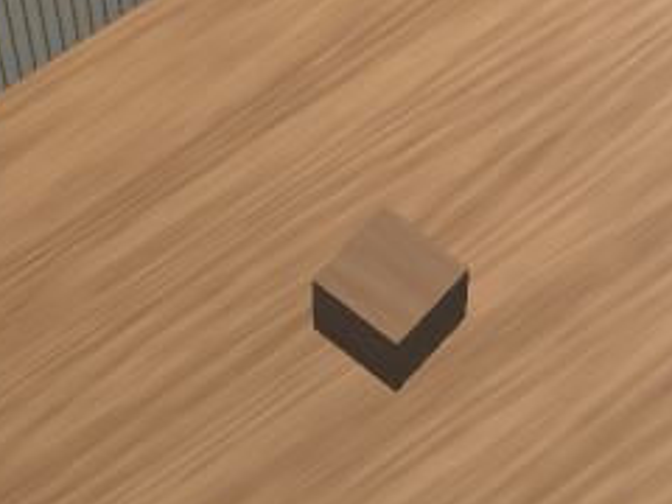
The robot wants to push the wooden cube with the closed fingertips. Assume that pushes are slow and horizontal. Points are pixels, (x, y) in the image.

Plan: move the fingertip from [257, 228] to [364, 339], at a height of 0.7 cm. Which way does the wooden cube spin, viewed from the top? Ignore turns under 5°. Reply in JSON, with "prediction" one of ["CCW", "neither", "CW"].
{"prediction": "CCW"}
